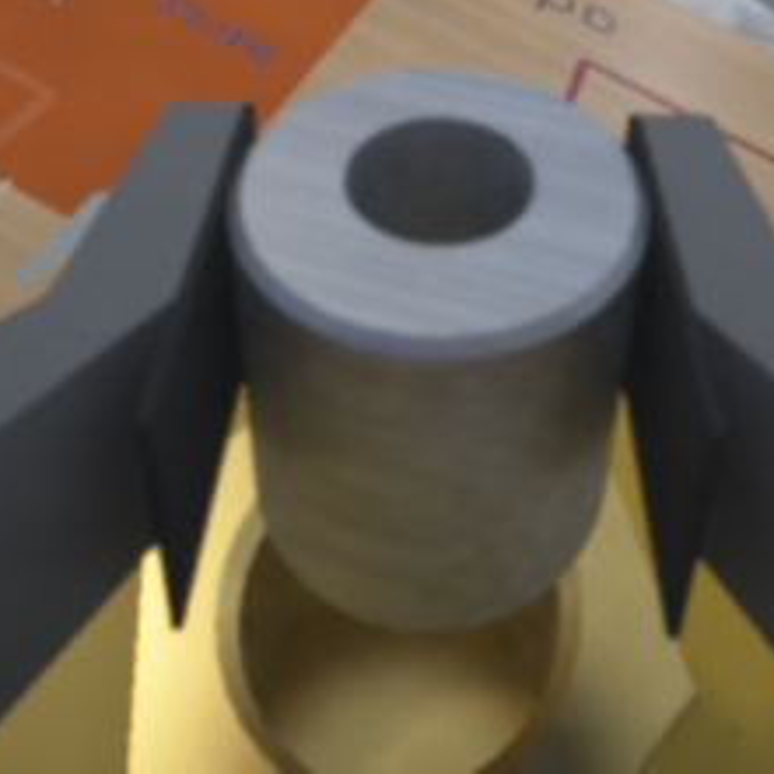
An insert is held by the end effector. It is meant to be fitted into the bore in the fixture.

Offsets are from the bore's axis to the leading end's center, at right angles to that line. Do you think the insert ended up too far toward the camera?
Yes
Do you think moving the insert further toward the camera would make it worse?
Yes
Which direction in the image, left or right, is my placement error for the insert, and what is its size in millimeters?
Right, 2.5 mm
